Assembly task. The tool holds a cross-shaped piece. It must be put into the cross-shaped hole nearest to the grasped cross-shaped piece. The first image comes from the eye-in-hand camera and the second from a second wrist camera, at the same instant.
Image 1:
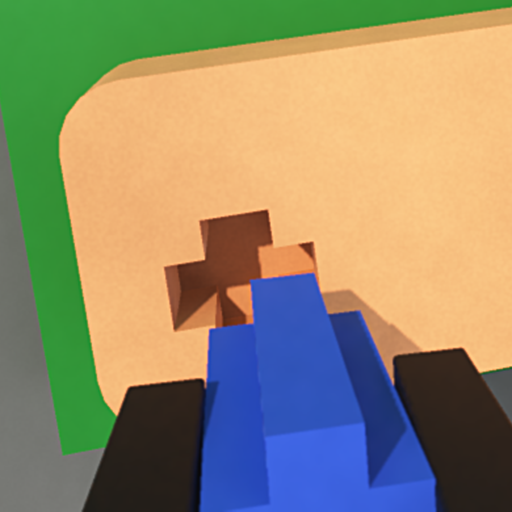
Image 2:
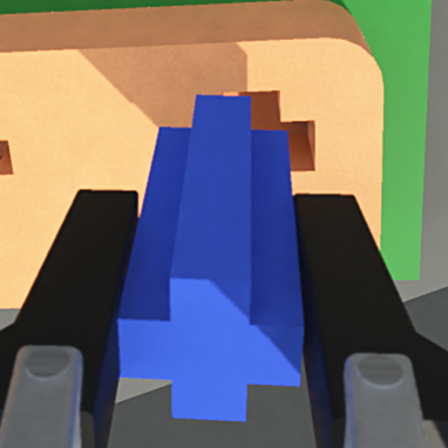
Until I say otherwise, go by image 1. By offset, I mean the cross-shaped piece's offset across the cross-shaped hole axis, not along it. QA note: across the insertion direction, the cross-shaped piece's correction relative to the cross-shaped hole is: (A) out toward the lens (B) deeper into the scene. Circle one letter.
A
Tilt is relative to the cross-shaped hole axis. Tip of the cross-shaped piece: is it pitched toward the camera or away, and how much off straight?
Away, 4°
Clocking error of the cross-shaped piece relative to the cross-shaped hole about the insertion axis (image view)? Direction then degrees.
CW 4 deg
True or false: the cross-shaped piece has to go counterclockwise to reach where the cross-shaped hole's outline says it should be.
True.
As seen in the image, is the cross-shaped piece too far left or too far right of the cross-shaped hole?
Too far right
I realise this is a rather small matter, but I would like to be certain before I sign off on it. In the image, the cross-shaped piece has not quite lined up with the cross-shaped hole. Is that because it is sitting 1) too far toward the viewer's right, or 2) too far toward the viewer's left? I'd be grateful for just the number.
1
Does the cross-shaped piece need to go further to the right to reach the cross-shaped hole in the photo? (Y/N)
N
